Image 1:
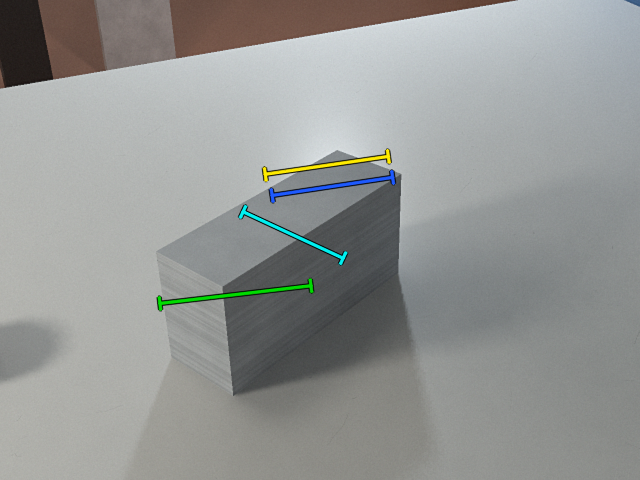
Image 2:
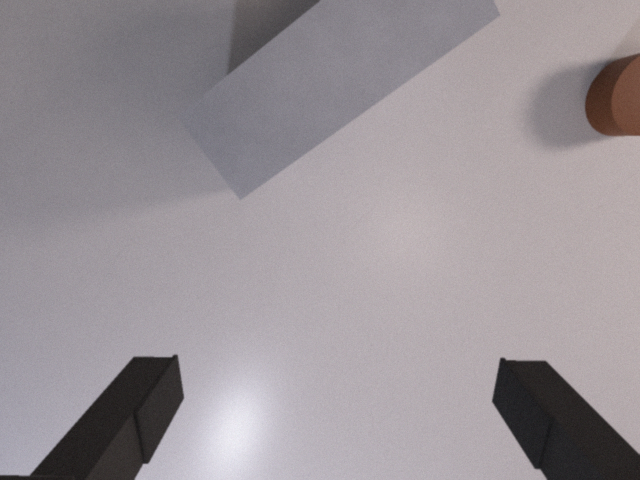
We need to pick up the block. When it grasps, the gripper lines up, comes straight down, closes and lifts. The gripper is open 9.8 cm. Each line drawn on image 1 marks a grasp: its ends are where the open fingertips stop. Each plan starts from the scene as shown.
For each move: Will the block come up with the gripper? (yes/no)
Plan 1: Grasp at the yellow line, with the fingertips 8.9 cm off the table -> no
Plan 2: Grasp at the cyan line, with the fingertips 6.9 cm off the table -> yes
